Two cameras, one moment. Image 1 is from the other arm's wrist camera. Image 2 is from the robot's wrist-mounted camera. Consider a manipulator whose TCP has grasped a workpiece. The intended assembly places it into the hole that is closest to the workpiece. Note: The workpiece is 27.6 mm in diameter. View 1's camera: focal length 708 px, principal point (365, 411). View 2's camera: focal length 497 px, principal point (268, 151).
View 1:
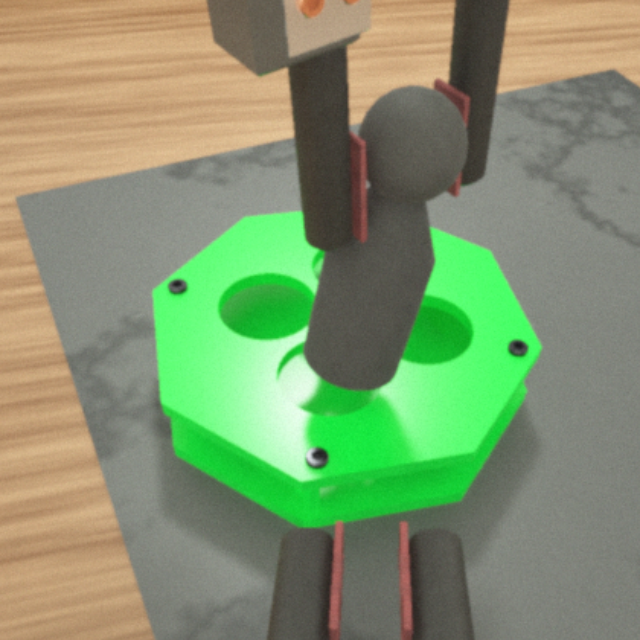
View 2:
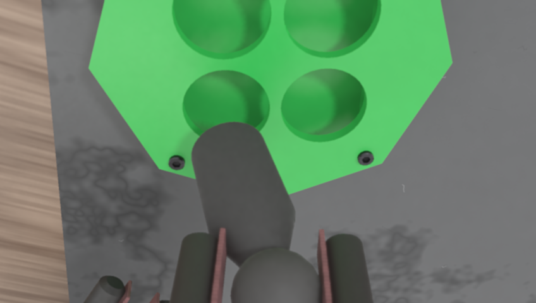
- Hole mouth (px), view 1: (330, 374)

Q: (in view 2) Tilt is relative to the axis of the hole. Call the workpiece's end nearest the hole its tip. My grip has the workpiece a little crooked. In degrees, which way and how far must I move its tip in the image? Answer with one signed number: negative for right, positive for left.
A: -12°

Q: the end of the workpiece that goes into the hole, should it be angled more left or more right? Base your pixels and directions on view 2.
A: right
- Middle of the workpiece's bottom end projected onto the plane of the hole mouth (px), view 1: (349, 392)
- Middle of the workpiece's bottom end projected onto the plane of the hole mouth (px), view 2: (229, 129)
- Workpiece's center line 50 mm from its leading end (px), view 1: (396, 201)
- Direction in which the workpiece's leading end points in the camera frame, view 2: [-0.26, -0.60, 0.76]

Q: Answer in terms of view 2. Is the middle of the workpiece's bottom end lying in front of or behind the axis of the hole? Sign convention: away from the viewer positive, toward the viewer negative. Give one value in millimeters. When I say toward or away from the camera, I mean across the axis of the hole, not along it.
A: 9.2

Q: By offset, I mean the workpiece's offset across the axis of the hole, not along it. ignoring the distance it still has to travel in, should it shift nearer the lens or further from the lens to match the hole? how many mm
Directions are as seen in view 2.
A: nearer the lens, 9.2 mm
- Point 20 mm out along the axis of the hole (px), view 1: (330, 327)
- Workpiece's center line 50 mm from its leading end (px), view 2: (263, 256)
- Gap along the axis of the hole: 15.0 mm
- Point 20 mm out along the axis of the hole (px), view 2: (225, 139)
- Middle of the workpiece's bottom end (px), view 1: (350, 358)
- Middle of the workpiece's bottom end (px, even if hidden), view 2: (228, 152)
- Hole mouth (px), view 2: (226, 109)
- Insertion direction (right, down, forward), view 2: [-0.05, -0.60, 0.80]
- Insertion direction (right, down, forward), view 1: [-0.05, 0.63, 0.78]

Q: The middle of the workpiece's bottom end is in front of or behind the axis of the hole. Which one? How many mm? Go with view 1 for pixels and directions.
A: In front, 7.1 mm

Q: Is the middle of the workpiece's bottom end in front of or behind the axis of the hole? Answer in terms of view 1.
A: In front

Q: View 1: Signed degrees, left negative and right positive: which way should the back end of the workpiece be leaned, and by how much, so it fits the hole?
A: -11°

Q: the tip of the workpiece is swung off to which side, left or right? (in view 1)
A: left

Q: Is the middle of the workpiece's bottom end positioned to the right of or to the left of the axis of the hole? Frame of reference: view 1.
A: Right

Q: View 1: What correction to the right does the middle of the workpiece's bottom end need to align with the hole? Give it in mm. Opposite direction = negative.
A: -5.9
